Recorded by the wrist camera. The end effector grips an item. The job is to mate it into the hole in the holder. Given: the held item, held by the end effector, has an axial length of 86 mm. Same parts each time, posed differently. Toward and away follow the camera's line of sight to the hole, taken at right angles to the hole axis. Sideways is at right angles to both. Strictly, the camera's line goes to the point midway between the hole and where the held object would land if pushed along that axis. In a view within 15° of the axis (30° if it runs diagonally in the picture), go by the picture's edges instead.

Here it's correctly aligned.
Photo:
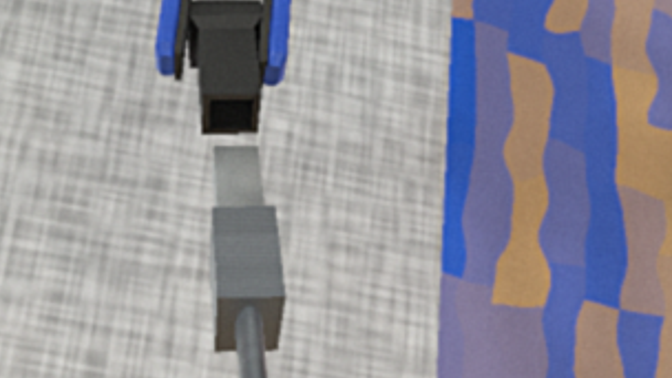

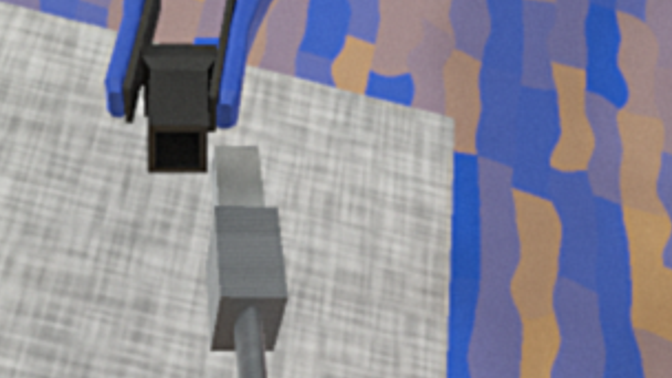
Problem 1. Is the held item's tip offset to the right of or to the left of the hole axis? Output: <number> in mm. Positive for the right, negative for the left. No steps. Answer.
9.0

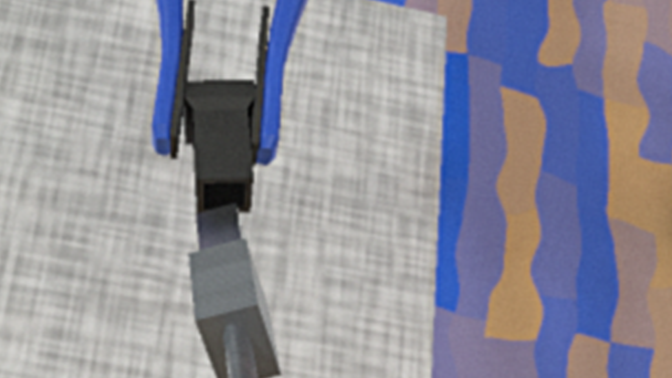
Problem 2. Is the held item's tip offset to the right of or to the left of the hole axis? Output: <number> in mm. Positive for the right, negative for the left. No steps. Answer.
-1.0

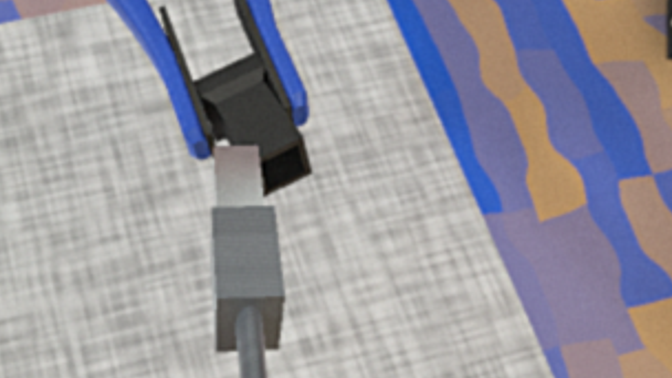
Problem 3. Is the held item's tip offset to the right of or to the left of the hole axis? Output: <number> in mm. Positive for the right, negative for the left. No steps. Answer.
-5.8

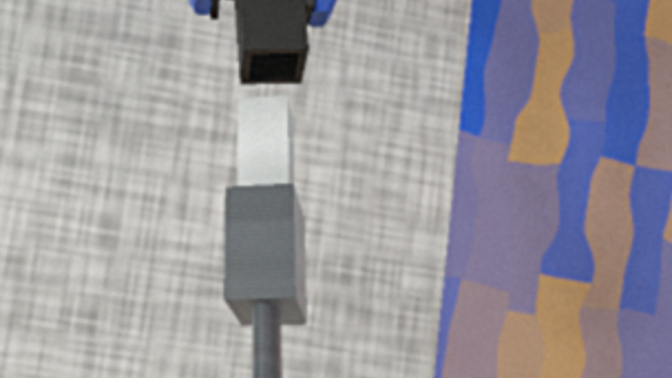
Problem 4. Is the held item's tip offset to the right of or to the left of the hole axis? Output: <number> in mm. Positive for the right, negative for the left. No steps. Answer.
-1.6

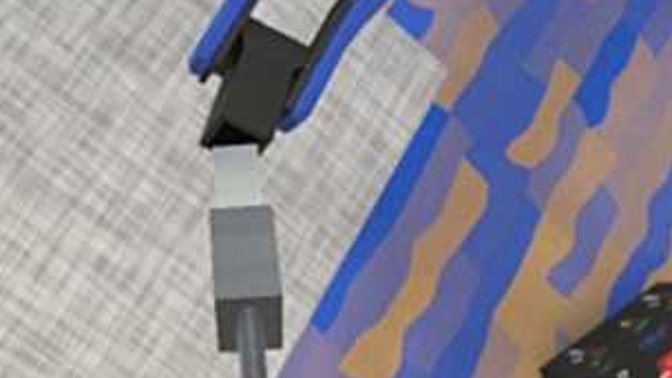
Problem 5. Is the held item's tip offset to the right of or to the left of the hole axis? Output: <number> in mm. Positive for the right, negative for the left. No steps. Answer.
0.9

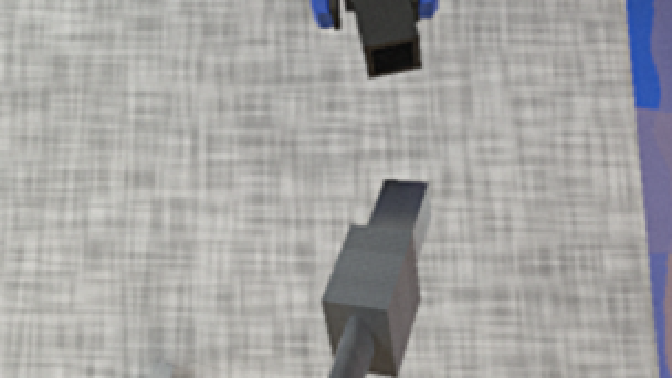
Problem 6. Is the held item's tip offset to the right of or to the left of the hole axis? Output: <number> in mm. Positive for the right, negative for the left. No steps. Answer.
-2.7

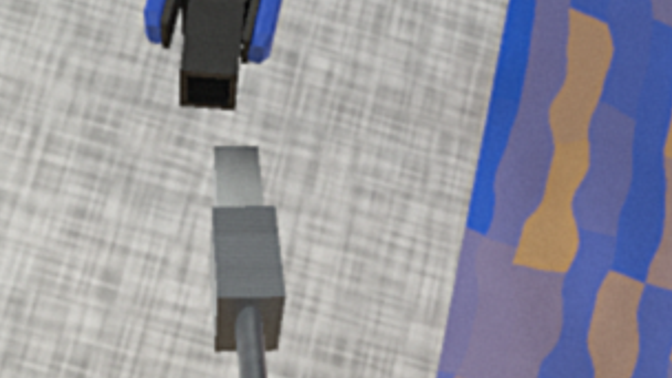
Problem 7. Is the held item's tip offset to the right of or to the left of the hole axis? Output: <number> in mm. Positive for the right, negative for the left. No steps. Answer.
5.4
